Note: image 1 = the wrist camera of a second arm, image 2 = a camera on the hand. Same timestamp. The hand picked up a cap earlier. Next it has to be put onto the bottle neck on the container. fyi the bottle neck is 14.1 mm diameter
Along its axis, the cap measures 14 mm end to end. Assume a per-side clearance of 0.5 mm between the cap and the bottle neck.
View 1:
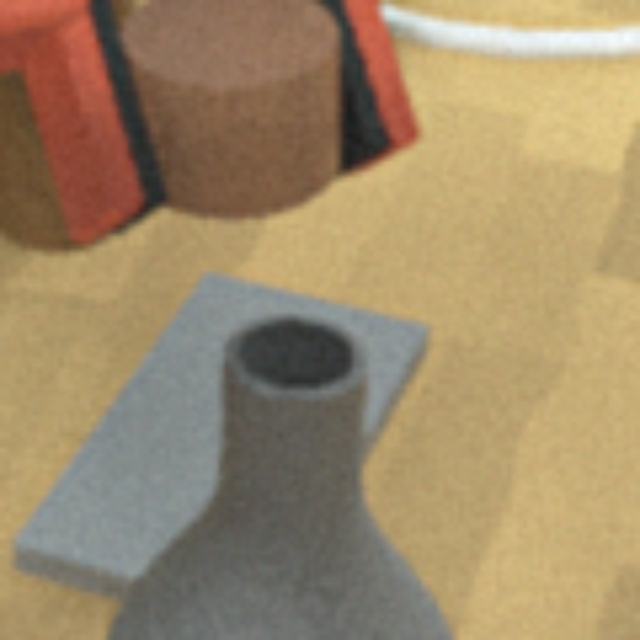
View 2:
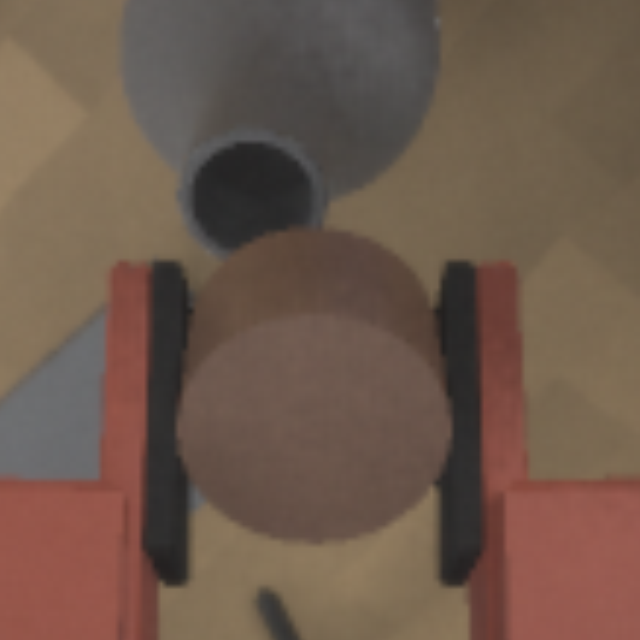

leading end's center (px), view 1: [231, 164]
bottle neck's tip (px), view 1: [295, 354]
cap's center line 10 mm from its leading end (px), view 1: [229, 71]
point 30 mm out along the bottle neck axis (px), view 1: [307, 84]
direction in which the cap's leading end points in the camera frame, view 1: [0.06, 0.91, 0.41]
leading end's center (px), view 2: [313, 337]
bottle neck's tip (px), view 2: [252, 199]
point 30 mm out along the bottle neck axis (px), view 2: [222, 365]
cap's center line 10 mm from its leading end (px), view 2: [314, 404]
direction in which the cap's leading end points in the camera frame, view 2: [-0.01, -0.38, 0.93]
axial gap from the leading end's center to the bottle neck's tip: 21.7 mm
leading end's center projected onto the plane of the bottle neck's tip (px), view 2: [322, 221]
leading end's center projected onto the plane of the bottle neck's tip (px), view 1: [225, 357]
